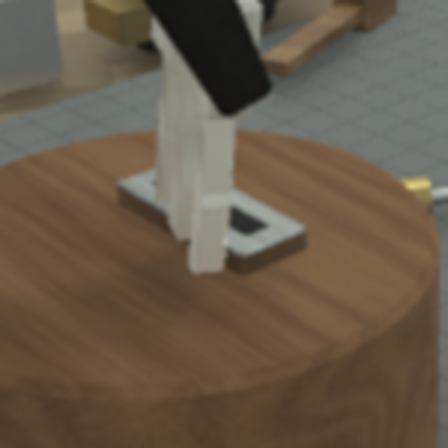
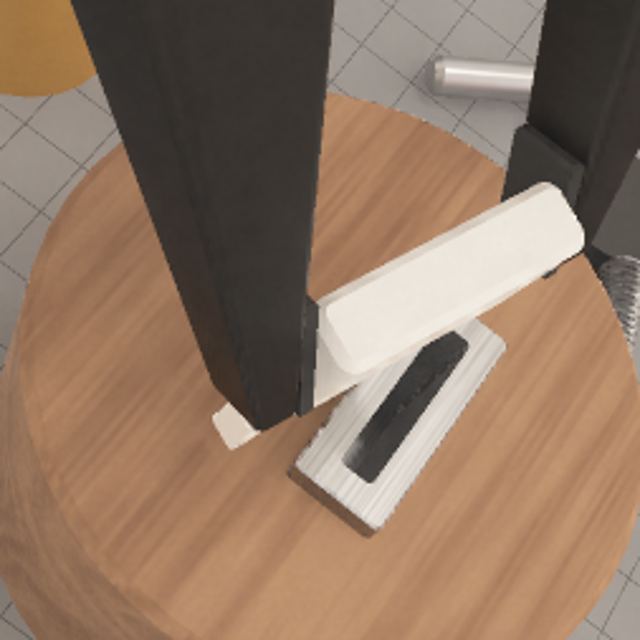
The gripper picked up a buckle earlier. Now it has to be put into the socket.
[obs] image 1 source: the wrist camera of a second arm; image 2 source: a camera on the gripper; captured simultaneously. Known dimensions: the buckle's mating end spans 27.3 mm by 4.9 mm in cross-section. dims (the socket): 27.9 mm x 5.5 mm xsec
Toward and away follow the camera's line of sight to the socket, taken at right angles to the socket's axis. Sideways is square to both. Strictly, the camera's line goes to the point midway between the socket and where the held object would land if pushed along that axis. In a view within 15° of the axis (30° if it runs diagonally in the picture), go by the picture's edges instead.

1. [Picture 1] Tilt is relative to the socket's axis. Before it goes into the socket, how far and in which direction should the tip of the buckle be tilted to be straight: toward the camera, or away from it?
2° toward the camera

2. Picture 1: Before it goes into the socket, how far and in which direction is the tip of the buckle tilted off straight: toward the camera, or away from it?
2° away from the camera

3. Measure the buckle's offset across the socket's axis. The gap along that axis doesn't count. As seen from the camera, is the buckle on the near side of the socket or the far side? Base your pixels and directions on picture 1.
near

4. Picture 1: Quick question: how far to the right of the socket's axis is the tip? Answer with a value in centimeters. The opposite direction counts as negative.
-0.39

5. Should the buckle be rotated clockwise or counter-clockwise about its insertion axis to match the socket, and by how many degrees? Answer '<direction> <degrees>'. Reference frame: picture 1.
counter-clockwise 21

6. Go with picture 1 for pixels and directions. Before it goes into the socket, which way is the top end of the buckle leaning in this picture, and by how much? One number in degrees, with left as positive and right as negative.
-8°

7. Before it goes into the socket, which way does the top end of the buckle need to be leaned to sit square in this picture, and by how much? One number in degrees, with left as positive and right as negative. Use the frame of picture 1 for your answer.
8°
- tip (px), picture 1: [187, 232]
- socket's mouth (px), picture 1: [208, 203]
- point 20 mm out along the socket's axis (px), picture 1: [200, 98]
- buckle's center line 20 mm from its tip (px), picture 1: [195, 122]
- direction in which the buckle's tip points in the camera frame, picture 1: [-0.16, 0.86, 0.48]
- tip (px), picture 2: [298, 391]
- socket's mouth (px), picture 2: [407, 401]
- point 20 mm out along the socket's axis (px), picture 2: [473, 339]
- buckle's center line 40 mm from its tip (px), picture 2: [432, 290]
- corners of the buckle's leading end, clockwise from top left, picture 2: [210, 417], [362, 334], [381, 366], [230, 451]
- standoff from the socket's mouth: 0.37 cm
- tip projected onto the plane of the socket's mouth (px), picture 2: [289, 402]
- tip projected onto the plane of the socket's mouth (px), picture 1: [189, 252]

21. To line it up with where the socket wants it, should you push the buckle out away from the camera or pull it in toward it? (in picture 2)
Push out
